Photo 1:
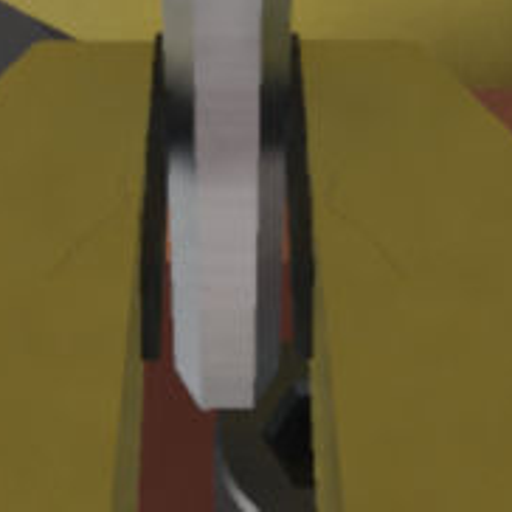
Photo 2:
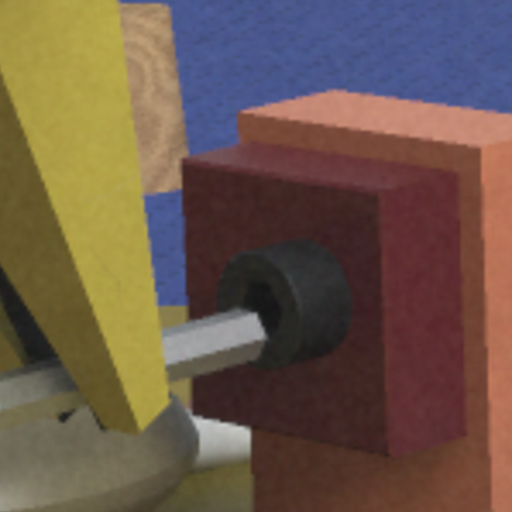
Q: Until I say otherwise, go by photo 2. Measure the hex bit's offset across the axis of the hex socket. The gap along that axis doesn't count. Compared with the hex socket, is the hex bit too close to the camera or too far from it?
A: Too close
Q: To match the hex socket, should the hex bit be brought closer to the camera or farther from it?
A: Farther
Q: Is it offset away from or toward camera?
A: Toward
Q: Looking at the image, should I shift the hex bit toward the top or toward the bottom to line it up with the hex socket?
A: Shift it toward the top of the image.
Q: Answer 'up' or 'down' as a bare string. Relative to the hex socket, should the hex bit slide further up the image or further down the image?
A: up
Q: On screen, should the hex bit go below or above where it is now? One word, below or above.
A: above
